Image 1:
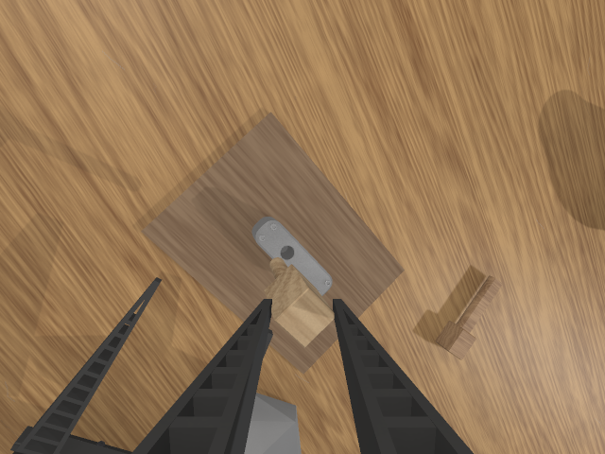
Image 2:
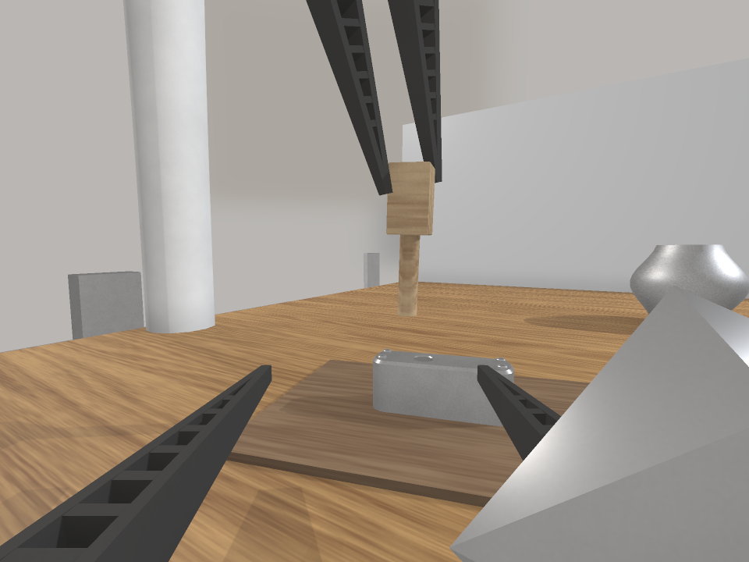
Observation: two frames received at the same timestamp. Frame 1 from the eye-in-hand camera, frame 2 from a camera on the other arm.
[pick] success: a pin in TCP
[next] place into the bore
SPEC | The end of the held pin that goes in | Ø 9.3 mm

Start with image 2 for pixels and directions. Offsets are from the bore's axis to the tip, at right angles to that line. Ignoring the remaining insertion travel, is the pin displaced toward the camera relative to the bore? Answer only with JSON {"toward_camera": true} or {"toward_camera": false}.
{"toward_camera": true}
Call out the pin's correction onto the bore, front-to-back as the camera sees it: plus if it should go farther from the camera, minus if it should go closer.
+8.0 mm
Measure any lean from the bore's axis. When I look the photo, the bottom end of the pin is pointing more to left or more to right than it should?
left
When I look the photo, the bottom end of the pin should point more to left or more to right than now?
right
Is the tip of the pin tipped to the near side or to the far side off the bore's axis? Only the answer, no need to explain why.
far side
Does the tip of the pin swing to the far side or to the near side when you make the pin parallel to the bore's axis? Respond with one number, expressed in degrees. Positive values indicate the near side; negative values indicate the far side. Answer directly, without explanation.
3
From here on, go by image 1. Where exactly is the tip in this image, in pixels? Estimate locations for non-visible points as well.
(277, 264)
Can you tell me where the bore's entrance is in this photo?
(287, 252)
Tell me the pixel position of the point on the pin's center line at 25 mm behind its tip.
(285, 279)
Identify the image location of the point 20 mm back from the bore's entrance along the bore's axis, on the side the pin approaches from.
(294, 260)
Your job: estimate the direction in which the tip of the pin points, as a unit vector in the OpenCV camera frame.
[-0.25, -0.20, 0.95]
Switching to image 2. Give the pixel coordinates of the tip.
(407, 314)
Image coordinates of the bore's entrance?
(423, 358)
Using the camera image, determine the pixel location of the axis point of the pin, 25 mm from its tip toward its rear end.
(409, 262)
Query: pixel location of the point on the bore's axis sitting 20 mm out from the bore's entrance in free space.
(423, 319)
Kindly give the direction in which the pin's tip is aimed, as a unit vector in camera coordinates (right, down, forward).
[-0.03, 0.99, 0.14]
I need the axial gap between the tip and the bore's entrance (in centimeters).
2.40 cm
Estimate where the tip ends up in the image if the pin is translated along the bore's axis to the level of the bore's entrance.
(406, 362)
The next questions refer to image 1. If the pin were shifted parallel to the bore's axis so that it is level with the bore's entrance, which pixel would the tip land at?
(271, 255)
